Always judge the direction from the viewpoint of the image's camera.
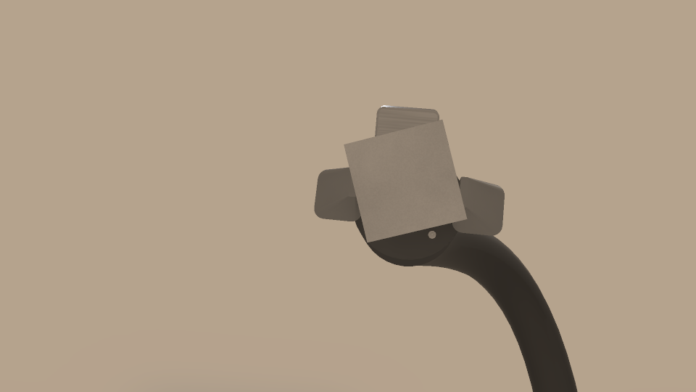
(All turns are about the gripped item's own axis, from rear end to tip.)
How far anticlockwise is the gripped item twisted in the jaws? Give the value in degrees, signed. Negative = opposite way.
19.1
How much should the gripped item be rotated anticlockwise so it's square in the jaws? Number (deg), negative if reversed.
-19.1
